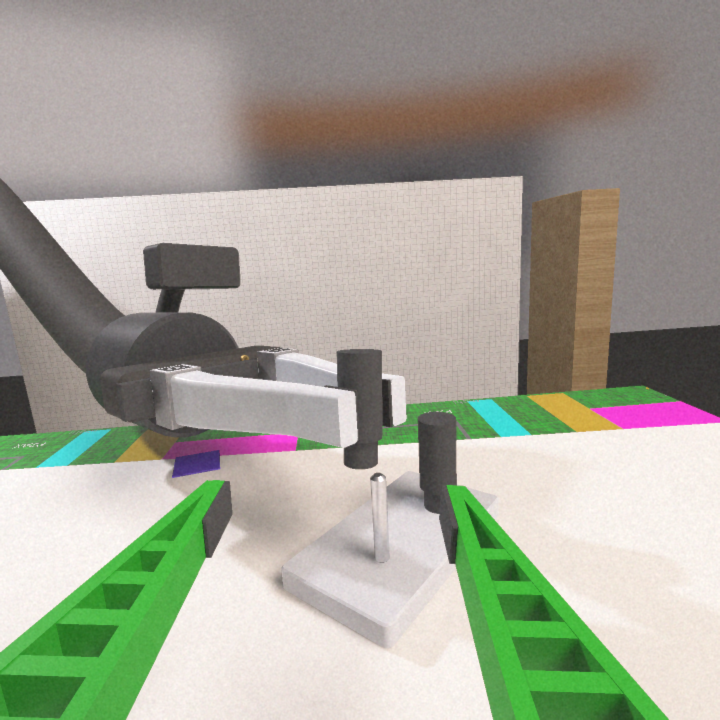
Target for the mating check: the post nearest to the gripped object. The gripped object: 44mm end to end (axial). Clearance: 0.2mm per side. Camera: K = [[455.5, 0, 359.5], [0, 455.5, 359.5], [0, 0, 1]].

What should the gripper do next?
Swing the gripped object's back end 2.6 degrees left and 6.6 degrees closer to the camera, pivoting on its lower end. Move the gripped object 6.3 mm right and 6.8 mm closer to the camera. Then guide it straight on.
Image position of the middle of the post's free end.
(377, 474)
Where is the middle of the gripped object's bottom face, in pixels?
(360, 463)
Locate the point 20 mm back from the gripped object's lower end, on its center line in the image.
(360, 413)
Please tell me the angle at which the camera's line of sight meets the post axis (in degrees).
62.3
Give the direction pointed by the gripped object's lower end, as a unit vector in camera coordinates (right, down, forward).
[0.01, 0.99, 0.12]
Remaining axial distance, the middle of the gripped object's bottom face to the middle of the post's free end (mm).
1.6 mm
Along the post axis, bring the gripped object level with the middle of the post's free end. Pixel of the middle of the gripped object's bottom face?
(361, 467)
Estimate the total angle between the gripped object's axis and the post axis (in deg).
7.1
